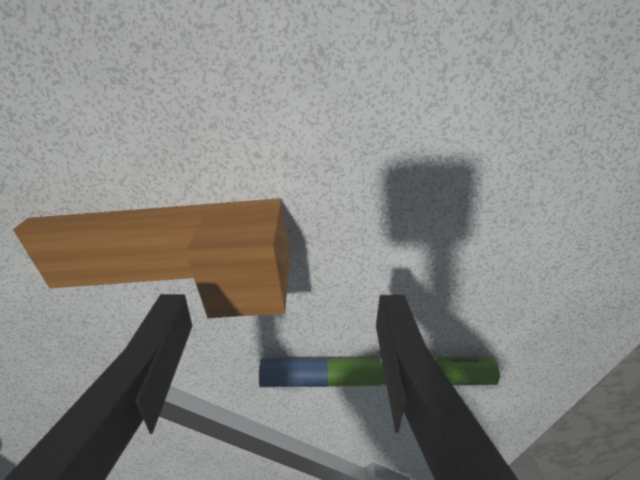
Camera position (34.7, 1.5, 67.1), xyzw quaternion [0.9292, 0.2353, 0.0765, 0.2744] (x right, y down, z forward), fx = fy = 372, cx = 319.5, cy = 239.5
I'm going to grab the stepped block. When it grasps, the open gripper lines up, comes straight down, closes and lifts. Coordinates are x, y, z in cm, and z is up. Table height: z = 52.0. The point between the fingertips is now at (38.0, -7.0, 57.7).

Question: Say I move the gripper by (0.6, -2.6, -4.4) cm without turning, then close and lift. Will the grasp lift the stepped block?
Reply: No.

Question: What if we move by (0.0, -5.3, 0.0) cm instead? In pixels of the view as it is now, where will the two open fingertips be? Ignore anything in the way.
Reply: (148, 394) and (306, 393)

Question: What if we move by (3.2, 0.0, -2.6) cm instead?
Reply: (280, 294) and (431, 294)

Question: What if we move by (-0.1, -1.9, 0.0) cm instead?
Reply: (172, 342) and (348, 342)

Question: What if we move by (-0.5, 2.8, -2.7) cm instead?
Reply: (221, 204) and (397, 205)

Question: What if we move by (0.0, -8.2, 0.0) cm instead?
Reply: (132, 428) and (277, 428)

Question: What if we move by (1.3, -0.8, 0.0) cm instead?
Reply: (217, 337) and (394, 337)

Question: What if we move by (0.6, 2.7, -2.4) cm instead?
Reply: (245, 222) and (420, 223)
